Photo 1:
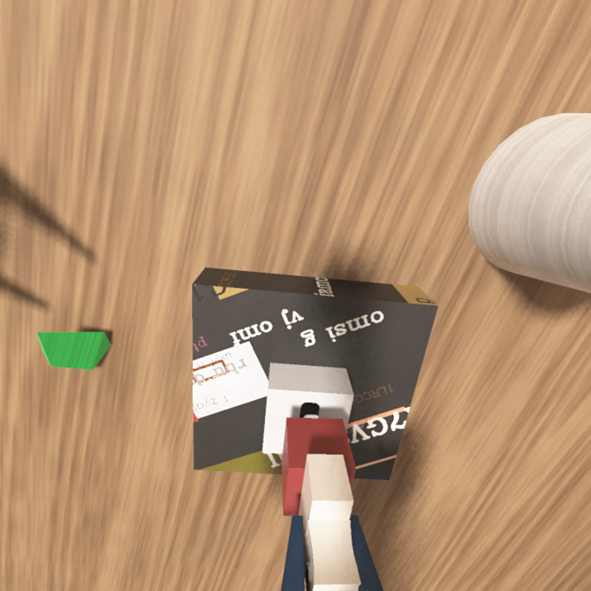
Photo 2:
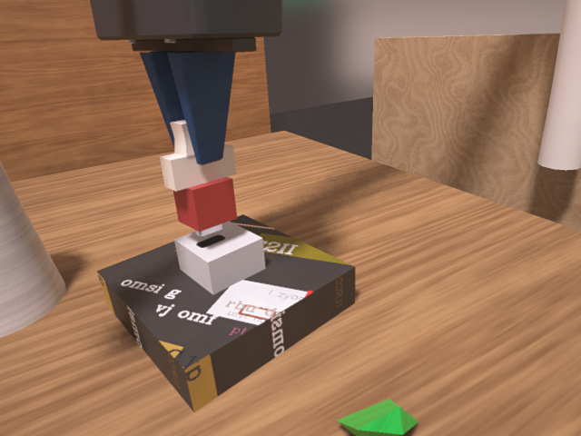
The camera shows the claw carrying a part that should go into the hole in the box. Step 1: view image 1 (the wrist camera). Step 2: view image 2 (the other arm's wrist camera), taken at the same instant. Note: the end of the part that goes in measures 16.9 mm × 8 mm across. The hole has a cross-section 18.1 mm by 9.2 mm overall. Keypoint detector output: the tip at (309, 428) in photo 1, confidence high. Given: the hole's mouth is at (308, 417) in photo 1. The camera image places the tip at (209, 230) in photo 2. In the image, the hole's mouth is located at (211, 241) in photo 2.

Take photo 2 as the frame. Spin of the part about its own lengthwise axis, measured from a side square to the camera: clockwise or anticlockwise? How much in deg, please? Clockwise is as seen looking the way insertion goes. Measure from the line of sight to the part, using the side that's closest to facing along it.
anticlockwise, 28.4°

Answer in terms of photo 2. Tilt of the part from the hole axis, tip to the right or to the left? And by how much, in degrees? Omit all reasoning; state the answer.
left, 0.4°

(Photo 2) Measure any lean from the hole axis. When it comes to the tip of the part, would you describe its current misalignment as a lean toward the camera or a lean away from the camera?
Toward

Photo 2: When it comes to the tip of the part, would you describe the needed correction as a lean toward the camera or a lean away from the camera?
Away

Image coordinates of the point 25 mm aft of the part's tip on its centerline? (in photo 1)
(316, 475)

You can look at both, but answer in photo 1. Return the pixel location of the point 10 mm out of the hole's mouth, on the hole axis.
(310, 432)

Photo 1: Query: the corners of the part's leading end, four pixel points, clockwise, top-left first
(303, 414), (319, 415), (315, 441), (300, 440)

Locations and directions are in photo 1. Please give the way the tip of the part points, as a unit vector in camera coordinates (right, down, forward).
[-0.06, -0.40, 0.92]

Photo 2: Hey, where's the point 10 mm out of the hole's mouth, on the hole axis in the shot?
(208, 226)

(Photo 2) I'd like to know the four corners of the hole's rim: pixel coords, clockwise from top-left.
(194, 244), (219, 233), (227, 238), (202, 248)

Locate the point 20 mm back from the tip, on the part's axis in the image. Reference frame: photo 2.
(204, 200)

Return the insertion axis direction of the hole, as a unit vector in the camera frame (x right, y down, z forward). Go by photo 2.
[0.06, 0.91, 0.42]

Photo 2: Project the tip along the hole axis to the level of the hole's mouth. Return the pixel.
(211, 241)

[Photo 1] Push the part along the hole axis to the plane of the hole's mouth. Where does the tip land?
(308, 417)
